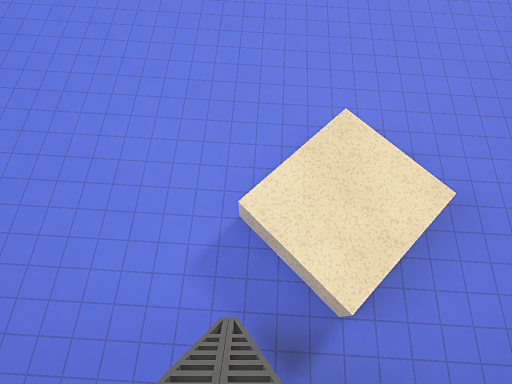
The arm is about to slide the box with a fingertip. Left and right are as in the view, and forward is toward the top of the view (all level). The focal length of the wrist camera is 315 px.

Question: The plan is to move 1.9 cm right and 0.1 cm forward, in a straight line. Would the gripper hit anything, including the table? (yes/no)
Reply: no

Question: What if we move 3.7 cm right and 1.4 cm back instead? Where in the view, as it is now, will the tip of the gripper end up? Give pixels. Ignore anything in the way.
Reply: [304, 364]

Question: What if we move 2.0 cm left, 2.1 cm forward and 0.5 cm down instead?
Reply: [193, 288]
